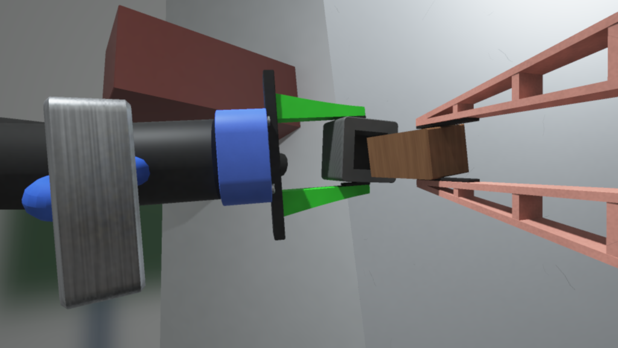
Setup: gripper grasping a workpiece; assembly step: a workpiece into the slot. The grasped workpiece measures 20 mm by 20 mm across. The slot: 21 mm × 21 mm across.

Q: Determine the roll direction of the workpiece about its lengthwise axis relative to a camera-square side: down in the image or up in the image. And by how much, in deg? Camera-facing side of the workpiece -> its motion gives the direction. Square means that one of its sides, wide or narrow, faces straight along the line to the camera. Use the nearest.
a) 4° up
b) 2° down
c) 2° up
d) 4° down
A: d
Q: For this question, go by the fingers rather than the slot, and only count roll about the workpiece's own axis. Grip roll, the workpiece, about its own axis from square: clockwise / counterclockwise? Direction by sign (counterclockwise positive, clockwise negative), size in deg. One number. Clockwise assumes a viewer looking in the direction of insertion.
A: 7
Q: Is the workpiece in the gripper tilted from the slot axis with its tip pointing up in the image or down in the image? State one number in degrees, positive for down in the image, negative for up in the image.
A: 0
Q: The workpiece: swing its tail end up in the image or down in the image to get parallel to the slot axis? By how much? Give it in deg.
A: 0°
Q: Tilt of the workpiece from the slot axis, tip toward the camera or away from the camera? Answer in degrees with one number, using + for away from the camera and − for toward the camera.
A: -1
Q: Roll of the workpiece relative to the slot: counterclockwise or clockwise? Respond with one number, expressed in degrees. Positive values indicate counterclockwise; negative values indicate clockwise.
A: 11
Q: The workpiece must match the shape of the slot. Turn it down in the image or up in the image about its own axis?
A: Up
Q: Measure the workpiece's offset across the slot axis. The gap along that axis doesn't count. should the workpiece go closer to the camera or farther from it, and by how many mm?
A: closer to the camera, 1.3 mm
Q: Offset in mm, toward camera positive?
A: -1.3 mm
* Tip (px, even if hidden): (384,155)
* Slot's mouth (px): (371,150)
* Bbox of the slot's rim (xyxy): [353, 129, 388, 170]
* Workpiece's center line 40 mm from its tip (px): (442,151)
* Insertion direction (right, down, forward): [-0.36, -0.02, 0.93]
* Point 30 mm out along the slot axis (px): (405,147)
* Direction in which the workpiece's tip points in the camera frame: [-0.37, -0.02, 0.93]
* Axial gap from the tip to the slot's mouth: 11.1 mm
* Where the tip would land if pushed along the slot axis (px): (373,155)
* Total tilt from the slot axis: 1°
